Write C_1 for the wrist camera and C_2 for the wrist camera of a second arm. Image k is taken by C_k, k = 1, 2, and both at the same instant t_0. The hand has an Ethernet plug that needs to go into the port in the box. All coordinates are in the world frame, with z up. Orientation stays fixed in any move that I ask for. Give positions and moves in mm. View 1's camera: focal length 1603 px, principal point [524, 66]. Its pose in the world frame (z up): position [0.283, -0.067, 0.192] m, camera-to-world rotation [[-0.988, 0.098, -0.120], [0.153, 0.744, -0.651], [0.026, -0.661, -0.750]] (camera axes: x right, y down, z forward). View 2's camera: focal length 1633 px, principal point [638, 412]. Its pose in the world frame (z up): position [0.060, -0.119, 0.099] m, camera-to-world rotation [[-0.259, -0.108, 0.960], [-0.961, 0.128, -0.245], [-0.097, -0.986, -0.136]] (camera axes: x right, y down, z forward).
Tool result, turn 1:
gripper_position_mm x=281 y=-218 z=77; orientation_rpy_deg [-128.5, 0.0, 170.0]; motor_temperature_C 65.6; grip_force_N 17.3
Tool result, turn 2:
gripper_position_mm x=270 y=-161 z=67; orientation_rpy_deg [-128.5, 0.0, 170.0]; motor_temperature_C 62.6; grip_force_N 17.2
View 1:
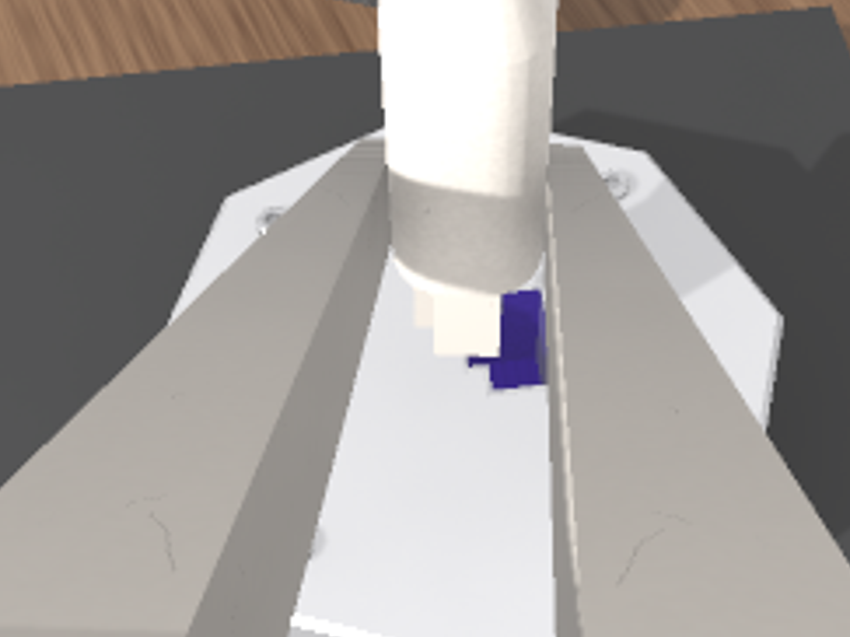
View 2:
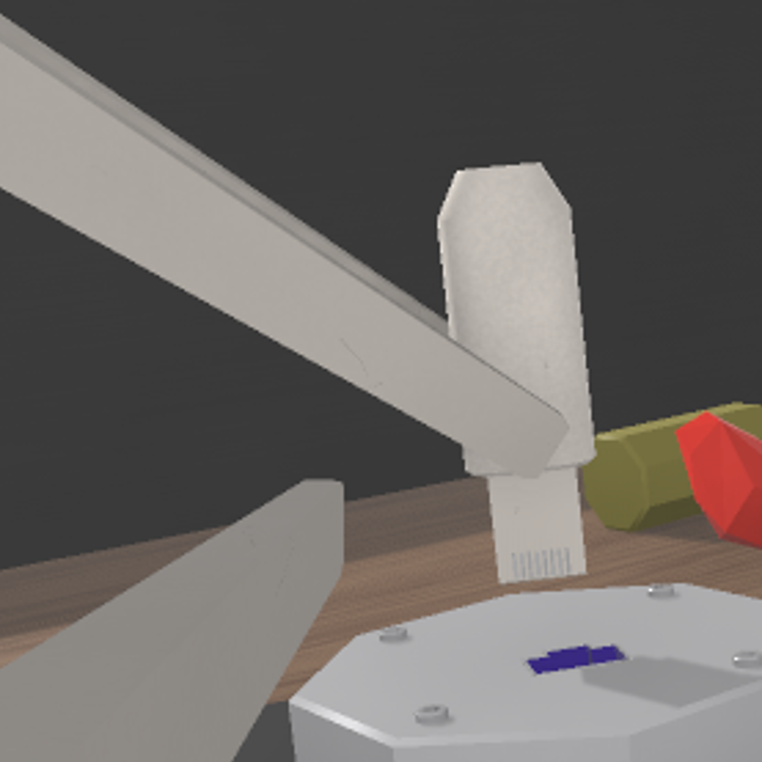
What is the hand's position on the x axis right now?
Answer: 270 mm
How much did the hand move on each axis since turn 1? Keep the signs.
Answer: x=-11 y=57 z=-10
